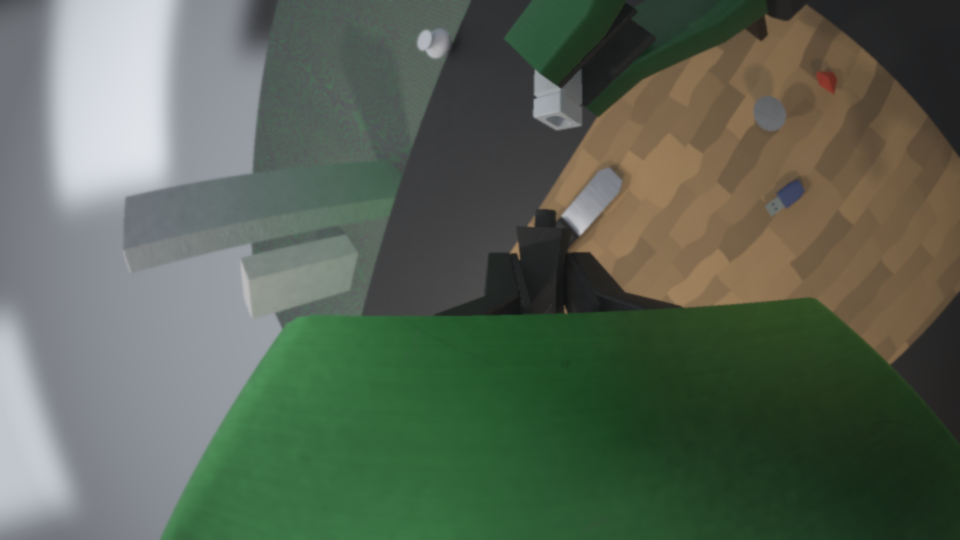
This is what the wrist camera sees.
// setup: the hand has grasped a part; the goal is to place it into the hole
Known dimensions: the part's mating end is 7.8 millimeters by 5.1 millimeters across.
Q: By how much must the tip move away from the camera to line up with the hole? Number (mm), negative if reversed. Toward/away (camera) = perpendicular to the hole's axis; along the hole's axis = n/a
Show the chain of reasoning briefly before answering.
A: Tip at (546, 209), hole at (558, 121)
Gap along the axis ≈ 27.5 mm
Pushed straight in, it lands at (549, 119)
Its miss has a component of 1.8 px closer to the camera
Scale that way ≈ 1.29 px/mm
Offset = 1.8 / 1.29 = 1.4 mm
Answer: +1.4
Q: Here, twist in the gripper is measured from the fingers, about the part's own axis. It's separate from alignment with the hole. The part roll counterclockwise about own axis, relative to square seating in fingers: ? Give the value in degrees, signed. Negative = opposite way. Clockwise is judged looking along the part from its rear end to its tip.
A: +25
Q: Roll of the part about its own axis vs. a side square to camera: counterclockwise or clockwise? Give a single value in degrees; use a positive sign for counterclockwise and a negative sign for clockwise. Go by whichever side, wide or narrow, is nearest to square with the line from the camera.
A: +14
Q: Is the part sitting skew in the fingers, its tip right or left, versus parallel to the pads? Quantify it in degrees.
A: Right, 3 degrees
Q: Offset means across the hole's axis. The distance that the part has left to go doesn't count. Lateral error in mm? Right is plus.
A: -2.6 mm
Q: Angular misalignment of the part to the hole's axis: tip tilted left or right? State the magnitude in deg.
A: Left, 1 degree
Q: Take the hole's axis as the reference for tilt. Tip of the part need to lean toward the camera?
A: No
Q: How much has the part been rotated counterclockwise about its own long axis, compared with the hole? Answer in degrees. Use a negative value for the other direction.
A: -21
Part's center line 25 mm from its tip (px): (541, 297)
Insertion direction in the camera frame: [0.07, -1.00, -0.03]
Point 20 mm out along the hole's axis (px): (556, 185)
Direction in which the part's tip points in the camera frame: [0.03, -0.99, -0.12]
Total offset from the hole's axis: 3.0 mm
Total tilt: 6 degrees
